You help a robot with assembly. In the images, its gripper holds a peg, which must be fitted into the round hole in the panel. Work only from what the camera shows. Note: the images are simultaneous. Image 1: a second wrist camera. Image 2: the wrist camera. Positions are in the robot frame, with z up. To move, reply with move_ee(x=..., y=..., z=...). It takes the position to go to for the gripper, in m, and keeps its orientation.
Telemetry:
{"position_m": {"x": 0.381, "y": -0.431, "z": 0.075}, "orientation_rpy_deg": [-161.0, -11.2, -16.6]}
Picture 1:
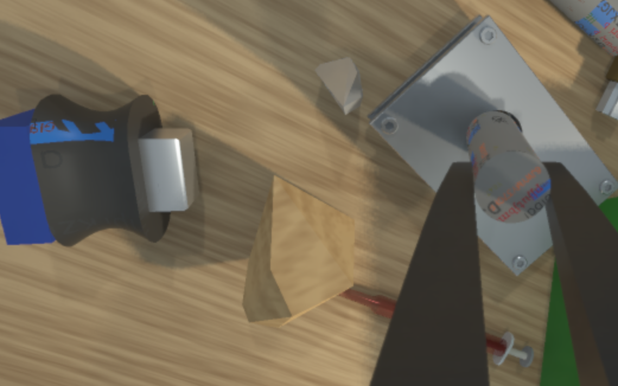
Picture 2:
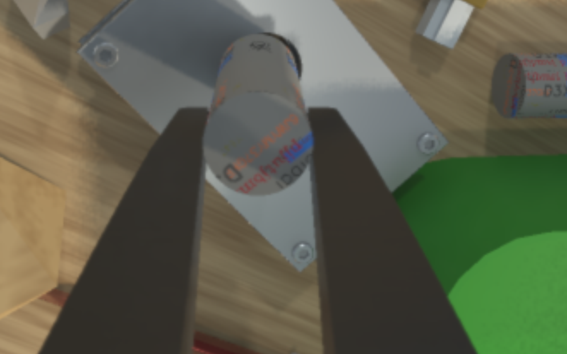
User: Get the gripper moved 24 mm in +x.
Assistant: move_ee(x=0.405, y=-0.431, z=0.075)
